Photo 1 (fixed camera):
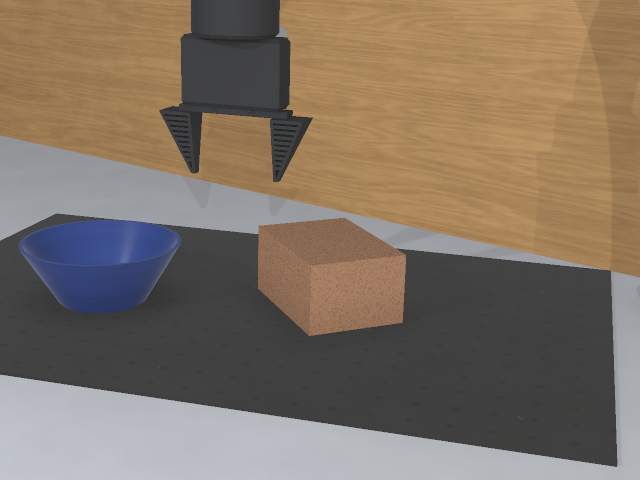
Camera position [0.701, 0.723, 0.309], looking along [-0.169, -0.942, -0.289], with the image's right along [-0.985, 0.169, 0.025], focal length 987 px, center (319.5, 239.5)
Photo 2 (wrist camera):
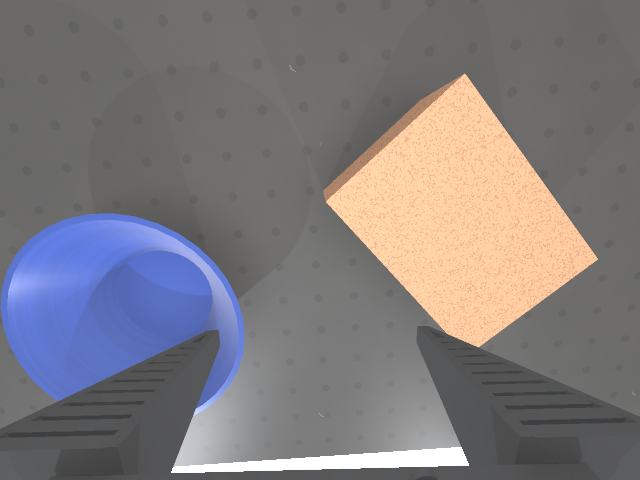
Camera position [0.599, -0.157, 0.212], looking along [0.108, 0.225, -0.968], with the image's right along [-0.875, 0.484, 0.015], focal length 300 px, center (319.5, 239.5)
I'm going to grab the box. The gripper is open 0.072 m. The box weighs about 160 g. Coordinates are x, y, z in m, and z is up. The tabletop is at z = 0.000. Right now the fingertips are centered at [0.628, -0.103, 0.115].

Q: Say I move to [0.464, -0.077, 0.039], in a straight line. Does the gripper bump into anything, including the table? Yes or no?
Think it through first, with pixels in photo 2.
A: Path of the gripper's tip: [318, 336] to [589, 171]
Height above the table: 0.115 m to 0.039 m
After 0.131 m, a finger hits the box at [457, 211].
Answer: Yes

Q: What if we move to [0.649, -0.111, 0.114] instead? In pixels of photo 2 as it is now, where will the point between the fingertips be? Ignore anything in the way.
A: [256, 341]

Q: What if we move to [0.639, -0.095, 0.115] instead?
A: [303, 365]

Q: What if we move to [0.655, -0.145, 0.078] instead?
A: [220, 246]

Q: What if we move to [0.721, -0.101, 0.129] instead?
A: [88, 478]
